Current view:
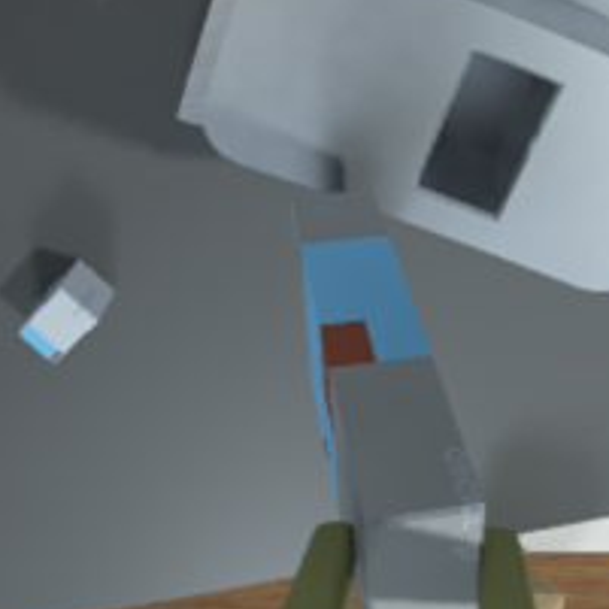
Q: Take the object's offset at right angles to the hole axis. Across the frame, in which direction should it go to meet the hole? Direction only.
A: right
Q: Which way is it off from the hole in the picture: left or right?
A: Left
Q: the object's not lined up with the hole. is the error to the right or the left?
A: to the left
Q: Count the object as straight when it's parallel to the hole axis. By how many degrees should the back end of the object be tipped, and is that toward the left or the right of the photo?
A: 15°, toward the left.
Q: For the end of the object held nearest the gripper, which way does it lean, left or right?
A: right
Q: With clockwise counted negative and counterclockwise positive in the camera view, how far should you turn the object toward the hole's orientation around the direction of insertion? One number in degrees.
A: -21°
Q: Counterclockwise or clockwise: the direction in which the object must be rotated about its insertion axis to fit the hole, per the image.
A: clockwise
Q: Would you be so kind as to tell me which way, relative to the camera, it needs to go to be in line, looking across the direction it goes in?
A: Toward the camera
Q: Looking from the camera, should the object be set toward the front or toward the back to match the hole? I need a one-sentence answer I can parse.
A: It should be set toward the front.
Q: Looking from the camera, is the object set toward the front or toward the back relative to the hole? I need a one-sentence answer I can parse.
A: It is set toward the back.
